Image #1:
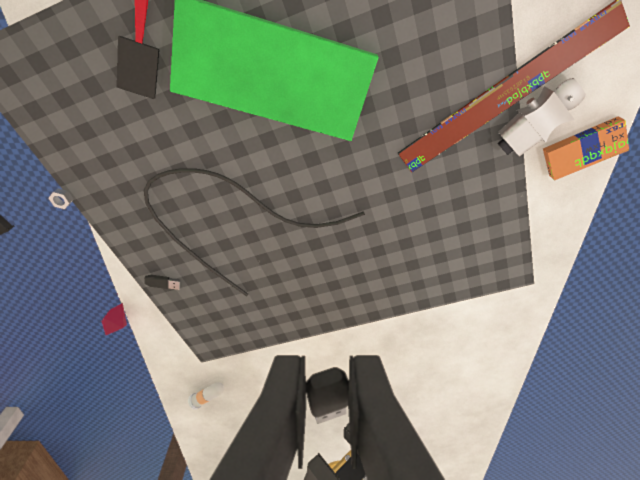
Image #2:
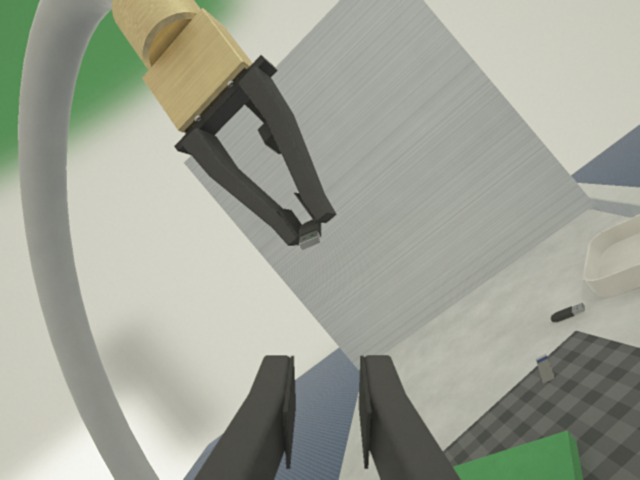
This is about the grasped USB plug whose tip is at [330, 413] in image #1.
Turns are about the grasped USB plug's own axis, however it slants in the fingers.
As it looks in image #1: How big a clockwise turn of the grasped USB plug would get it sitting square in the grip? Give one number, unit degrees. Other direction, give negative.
18
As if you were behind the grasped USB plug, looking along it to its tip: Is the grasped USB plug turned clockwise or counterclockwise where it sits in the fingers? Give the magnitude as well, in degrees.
Counterclockwise, 18°
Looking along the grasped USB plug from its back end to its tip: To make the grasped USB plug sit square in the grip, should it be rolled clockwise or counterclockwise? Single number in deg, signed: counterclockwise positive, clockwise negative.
-18
